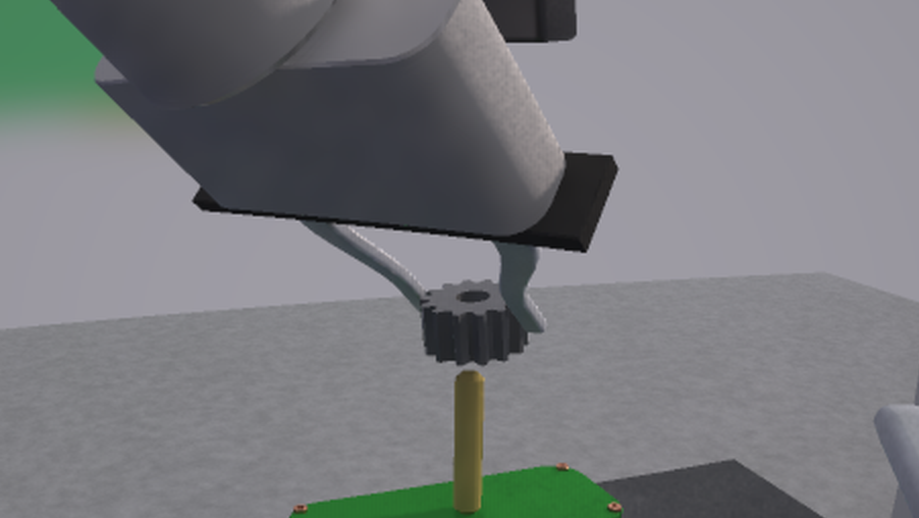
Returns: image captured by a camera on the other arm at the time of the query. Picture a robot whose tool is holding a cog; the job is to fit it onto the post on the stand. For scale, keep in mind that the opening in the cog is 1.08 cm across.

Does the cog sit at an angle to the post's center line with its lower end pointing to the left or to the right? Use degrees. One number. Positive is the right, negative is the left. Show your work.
Lower end at (476, 344)
10 mm back along its center line: (474, 315)
If it were straight, that would be at (476, 314)
The difference has a component of 2.4 px to the left
At about 3.22 px/mm, that's 2.4 / 3.22 = 0.7 mm
Its top leans asin(0.7 / 10) = 4° that way, so its lower end points to the right
So: 4

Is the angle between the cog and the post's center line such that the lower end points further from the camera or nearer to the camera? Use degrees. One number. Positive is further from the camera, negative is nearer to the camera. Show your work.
If it were straight, the cog would be seen about 74° from end-on
It's seen about 67° from end-on
Its top leans 74 - 67 = 7° nearer to the camera, so its lower end points further from the camera
So: 7

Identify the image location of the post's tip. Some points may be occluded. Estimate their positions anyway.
(469, 372)

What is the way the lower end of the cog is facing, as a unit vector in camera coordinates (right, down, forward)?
[0.08, 0.91, 0.40]

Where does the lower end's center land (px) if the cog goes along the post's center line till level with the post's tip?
(475, 369)
